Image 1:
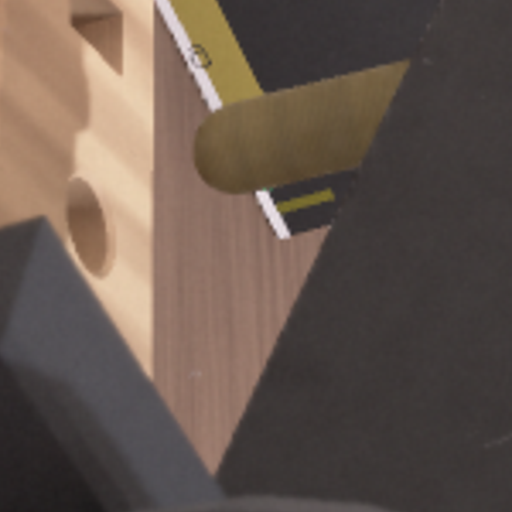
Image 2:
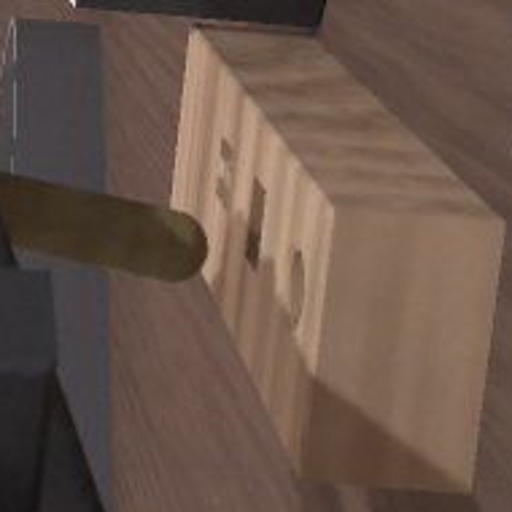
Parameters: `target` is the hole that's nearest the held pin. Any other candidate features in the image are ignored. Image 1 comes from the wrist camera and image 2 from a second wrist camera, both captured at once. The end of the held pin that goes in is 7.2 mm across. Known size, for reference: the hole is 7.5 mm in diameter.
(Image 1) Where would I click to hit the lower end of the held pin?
(195, 158)
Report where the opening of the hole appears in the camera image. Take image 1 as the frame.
(91, 223)
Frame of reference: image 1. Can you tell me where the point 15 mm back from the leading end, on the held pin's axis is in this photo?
(378, 114)
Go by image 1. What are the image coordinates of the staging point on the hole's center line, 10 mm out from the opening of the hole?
(210, 190)
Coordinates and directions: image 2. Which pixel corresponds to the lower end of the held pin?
(206, 253)
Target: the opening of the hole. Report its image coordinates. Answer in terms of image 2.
(293, 286)
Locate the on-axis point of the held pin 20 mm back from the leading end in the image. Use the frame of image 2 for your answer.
(13, 210)
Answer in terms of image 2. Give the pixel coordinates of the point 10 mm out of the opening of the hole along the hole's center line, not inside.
(193, 278)
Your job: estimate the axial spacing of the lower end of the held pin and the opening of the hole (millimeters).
8.1 mm
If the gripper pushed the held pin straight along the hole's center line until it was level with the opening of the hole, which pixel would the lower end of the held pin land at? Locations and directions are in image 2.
(286, 260)
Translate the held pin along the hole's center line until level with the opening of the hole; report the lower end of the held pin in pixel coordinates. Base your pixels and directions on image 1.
(100, 185)
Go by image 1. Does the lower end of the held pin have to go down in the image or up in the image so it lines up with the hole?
down
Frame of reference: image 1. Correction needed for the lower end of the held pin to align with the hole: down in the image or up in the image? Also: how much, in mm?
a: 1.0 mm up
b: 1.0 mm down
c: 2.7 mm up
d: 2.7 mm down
d
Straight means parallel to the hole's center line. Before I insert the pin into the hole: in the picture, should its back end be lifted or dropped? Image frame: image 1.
Lifted
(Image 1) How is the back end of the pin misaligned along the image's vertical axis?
Tilted down
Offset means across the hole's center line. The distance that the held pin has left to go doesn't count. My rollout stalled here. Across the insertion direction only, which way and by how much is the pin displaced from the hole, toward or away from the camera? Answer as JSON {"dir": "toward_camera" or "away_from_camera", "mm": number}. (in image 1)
{"dir": "away_from_camera", "mm": 3.1}
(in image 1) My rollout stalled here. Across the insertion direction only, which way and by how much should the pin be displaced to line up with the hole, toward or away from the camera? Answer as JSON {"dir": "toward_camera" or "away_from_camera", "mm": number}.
{"dir": "toward_camera", "mm": 3.1}
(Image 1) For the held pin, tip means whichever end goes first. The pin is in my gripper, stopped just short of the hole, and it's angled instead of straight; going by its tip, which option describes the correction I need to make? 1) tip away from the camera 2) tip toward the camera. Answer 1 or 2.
1
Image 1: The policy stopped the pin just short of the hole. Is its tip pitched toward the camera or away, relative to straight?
Its tip is pitched toward the camera.
